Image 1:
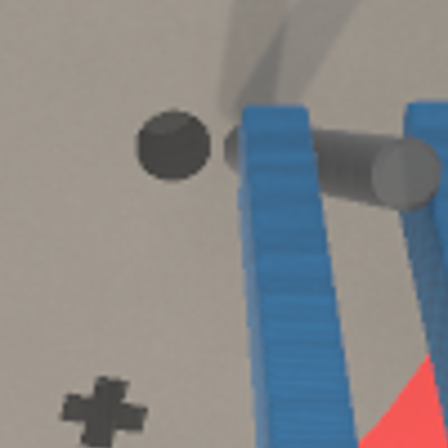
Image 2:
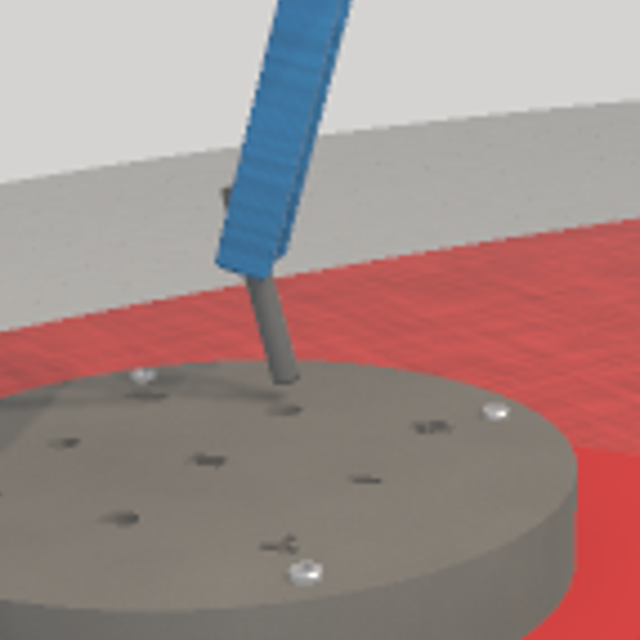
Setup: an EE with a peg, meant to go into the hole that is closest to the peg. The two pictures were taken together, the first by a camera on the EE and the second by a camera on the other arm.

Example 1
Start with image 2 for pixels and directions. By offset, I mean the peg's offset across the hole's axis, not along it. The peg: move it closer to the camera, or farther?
Closer

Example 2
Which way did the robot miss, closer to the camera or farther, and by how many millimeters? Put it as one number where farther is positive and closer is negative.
+6.7 mm

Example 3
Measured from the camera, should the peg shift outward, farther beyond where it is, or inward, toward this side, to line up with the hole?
Inward

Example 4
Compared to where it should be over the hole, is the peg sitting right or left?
right

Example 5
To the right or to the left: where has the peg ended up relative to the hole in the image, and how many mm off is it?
To the right, 1.1 mm

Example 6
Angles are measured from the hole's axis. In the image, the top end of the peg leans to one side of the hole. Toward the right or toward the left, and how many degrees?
Toward the left, 13°

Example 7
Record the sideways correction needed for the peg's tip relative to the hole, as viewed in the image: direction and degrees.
Left, 13°

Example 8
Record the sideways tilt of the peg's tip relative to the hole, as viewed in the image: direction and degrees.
Right, 13°

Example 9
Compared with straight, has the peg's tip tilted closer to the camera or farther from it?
Closer to the camera.

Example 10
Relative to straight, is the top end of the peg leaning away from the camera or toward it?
It leans 13 degrees away from the camera.

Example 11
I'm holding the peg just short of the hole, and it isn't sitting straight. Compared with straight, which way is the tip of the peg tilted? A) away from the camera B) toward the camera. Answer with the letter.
B
